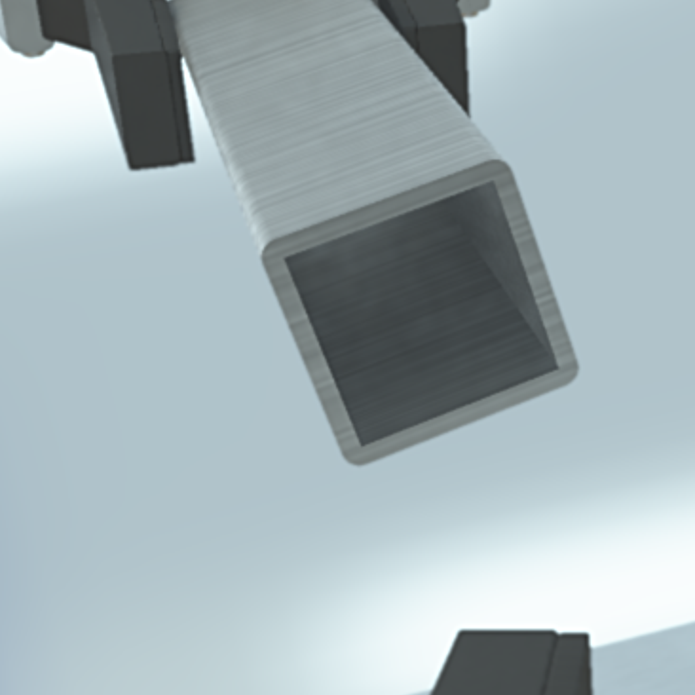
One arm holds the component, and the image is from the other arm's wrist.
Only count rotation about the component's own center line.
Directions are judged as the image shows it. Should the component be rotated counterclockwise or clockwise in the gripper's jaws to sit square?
clockwise
